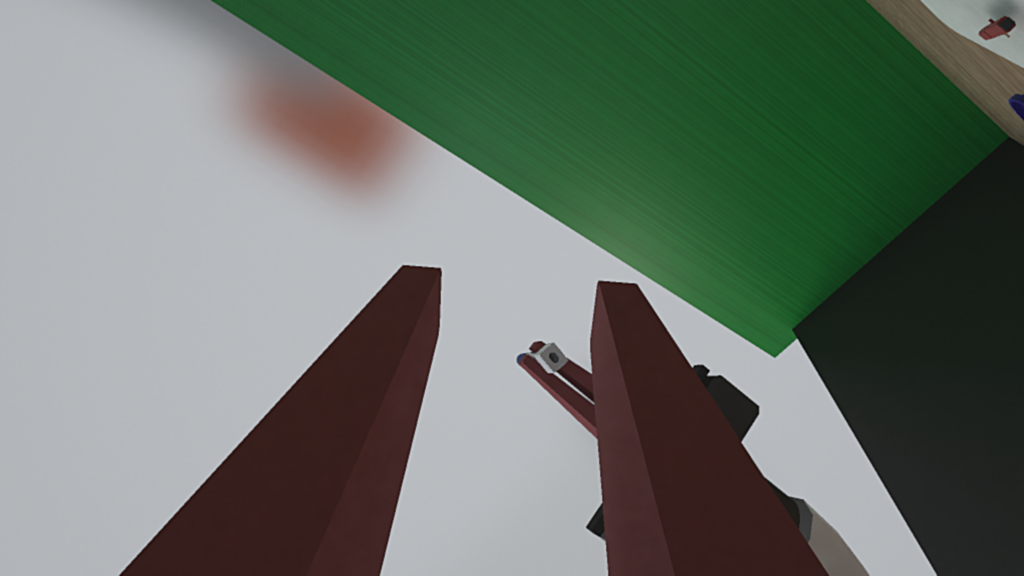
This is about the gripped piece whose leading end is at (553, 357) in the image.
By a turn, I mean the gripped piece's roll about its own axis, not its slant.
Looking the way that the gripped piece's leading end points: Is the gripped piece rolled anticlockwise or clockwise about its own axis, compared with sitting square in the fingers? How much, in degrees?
12.2° anticlockwise

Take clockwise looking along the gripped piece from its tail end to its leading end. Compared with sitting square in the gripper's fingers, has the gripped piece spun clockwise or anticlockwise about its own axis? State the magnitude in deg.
12.2° anticlockwise

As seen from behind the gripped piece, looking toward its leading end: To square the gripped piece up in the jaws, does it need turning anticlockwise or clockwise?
Clockwise

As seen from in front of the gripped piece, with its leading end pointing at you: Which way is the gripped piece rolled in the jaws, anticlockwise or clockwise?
Clockwise
